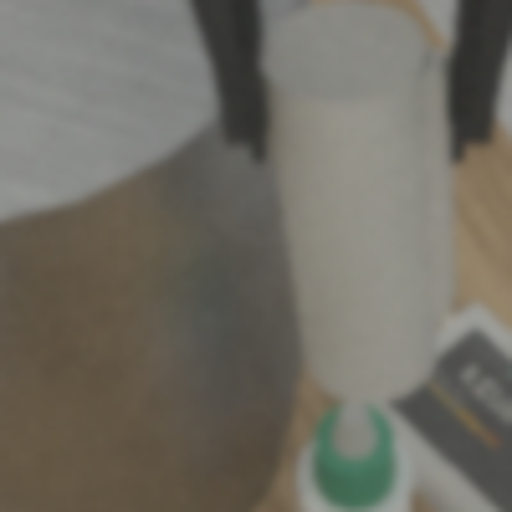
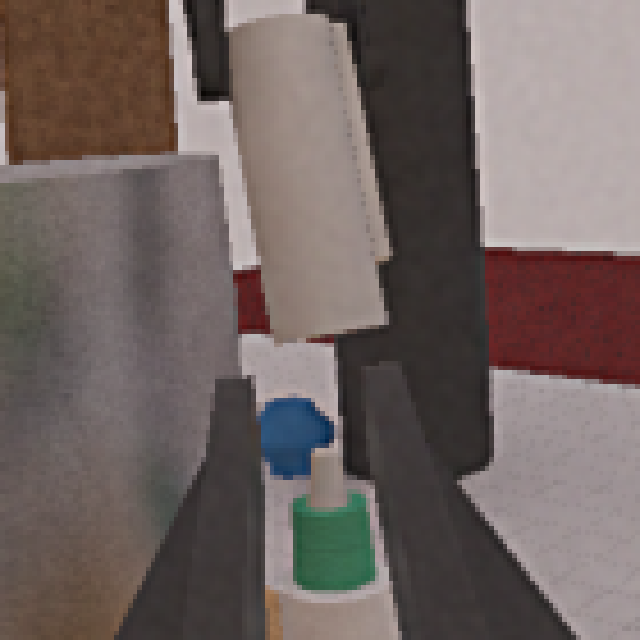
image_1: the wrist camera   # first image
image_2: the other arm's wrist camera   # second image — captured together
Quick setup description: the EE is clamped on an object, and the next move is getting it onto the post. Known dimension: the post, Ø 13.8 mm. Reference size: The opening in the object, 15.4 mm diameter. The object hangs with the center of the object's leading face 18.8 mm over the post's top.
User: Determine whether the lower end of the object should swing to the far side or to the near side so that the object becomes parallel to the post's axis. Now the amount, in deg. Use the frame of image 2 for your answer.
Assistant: far side, 11°
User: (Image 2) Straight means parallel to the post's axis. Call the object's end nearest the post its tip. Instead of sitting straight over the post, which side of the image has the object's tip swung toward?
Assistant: Right
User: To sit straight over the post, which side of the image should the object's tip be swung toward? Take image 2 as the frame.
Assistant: Left
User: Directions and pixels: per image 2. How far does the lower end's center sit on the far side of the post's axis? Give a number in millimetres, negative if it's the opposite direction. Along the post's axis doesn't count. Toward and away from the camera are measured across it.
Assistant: 0.3
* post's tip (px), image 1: (354, 413)
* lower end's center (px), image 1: (371, 353)
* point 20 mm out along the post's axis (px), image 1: (353, 347)
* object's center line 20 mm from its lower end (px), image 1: (361, 247)
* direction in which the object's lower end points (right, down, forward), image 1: [0.07, 0.63, 0.78]
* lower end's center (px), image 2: (331, 334)
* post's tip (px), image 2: (324, 451)
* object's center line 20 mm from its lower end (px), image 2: (306, 209)
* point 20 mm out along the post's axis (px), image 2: (315, 328)
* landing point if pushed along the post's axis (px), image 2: (339, 449)
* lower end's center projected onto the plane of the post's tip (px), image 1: (370, 414)
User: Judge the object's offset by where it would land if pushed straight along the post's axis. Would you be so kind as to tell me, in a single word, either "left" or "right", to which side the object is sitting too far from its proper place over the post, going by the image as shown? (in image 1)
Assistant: right
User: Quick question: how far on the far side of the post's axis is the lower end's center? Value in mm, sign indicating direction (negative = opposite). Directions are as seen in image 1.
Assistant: -0.3
